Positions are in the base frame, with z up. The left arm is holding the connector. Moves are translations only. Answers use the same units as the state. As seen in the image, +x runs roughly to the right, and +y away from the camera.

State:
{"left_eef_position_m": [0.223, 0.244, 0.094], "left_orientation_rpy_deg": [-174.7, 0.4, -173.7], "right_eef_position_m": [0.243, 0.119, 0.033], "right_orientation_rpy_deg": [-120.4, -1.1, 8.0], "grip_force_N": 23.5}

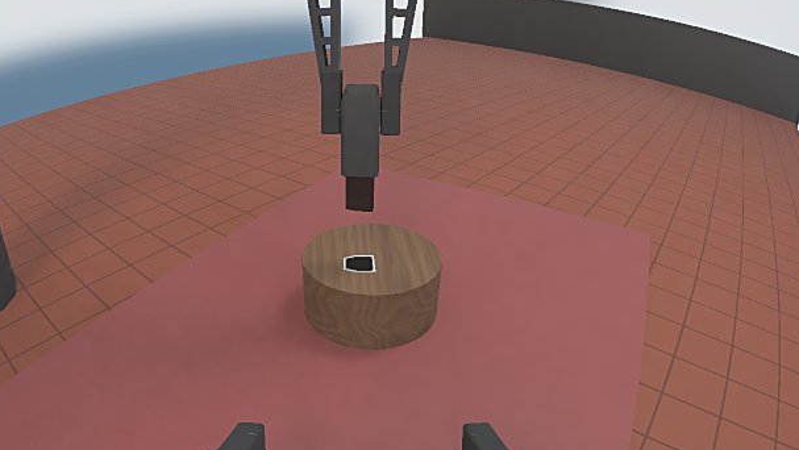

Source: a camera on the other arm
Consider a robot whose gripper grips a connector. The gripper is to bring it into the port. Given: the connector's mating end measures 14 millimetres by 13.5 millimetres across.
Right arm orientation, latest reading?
[-120.4, -1.1, 8.0]
